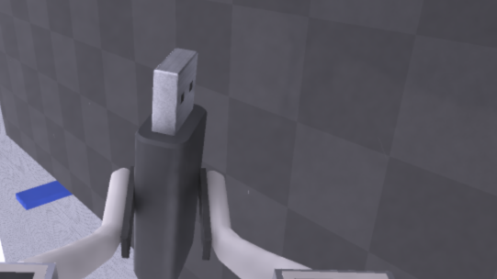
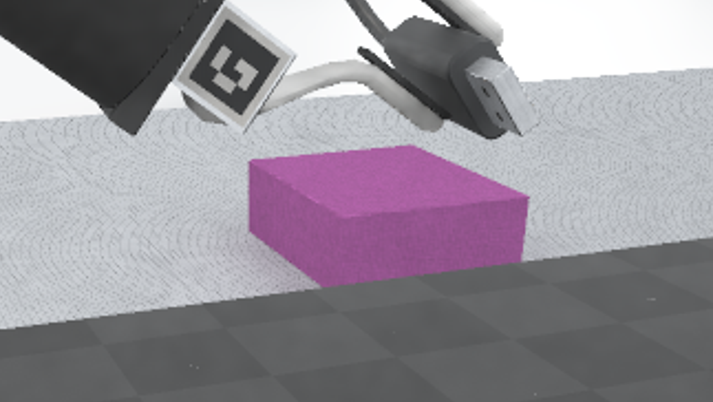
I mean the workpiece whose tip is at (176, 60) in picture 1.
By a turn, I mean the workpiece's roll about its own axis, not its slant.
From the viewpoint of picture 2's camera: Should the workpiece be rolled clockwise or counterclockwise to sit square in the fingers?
Counterclockwise

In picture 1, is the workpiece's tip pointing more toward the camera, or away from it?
Toward

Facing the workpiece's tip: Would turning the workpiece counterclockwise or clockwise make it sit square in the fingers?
Counterclockwise
